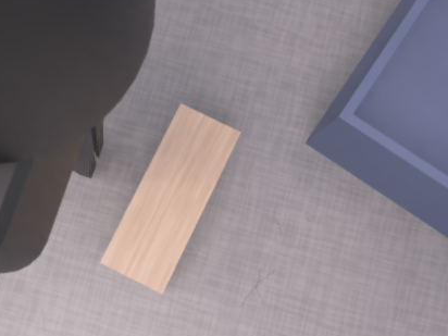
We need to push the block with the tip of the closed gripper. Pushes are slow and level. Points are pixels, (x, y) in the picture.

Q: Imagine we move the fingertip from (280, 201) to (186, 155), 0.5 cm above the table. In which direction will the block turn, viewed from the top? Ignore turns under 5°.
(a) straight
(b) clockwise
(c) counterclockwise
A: c
